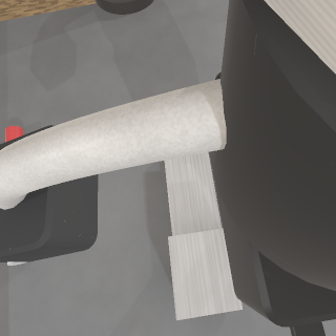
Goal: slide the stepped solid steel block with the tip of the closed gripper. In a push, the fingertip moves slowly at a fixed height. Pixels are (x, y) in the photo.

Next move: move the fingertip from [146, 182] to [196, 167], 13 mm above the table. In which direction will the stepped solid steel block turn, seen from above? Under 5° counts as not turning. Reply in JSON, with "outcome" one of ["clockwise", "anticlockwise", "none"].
{"outcome": "clockwise"}

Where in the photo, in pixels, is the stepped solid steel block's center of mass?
[198, 239]

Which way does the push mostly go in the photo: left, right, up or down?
right
